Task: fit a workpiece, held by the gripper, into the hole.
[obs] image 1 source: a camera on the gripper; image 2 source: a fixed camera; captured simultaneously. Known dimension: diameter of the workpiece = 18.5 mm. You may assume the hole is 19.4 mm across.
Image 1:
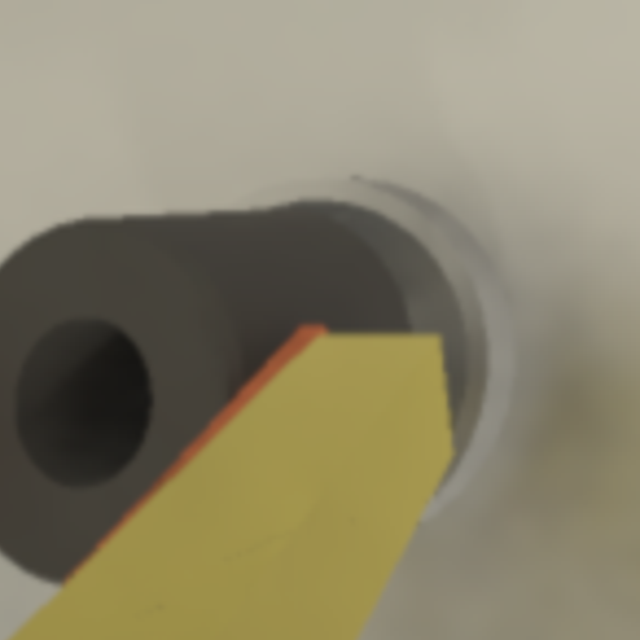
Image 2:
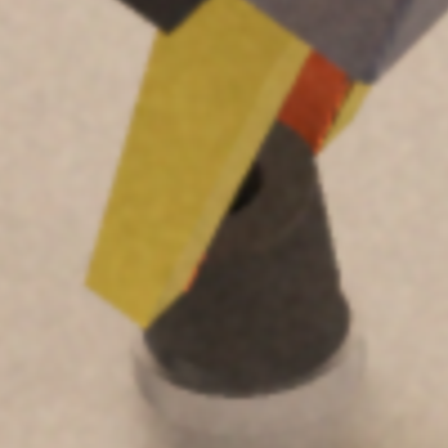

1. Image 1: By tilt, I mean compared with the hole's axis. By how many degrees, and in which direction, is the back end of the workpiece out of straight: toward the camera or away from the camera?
12°, away from the camera
